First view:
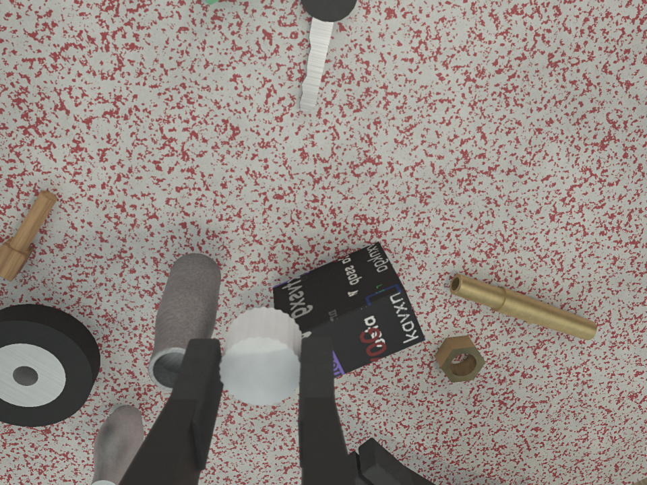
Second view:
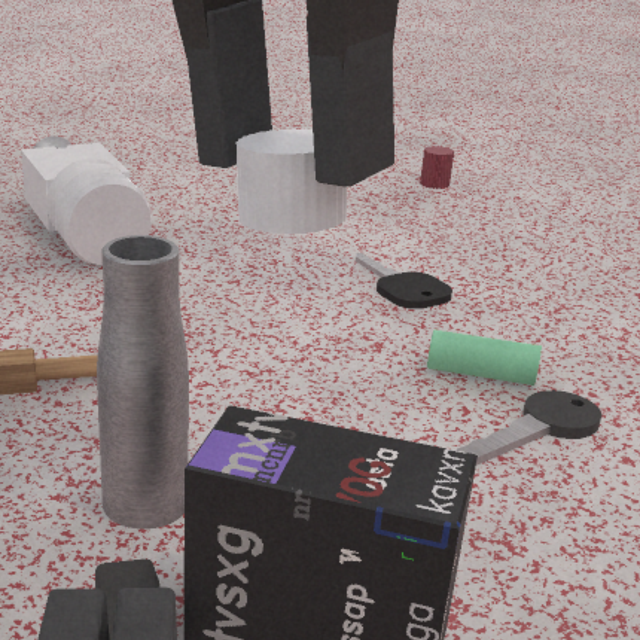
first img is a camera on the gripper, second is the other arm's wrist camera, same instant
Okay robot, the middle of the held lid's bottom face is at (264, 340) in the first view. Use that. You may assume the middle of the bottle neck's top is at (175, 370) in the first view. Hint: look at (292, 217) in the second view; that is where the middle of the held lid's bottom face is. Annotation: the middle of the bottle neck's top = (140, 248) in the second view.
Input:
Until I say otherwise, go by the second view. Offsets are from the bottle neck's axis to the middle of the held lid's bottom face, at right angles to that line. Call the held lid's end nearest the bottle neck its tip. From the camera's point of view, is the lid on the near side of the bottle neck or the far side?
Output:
The near side.
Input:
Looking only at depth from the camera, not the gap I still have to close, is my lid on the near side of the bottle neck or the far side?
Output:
It's on the near side.
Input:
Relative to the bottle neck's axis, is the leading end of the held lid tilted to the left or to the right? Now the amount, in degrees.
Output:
3.6 deg right
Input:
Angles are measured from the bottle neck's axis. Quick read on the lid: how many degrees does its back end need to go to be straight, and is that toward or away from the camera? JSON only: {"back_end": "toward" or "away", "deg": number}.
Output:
{"back_end": "toward", "deg": 3.4}
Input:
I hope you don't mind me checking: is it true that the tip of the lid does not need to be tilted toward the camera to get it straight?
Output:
Yes
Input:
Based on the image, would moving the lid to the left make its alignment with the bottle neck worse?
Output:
No
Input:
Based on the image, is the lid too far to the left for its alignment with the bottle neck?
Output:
No
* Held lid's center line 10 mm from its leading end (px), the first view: (262, 359)
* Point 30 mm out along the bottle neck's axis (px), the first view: (160, 436)
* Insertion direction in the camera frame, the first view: [-0.11, -0.38, 0.92]
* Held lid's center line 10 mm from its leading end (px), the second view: (292, 170)
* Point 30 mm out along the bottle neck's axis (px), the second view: (138, 111)
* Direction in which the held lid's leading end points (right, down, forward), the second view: [0.04, 0.89, 0.45]
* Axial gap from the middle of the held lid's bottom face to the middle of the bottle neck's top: 11 mm
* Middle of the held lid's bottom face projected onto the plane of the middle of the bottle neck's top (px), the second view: (289, 265)
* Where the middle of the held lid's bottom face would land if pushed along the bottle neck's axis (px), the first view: (264, 321)
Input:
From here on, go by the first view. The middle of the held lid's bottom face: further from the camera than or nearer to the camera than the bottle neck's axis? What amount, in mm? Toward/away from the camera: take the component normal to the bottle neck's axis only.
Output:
21 mm nearer
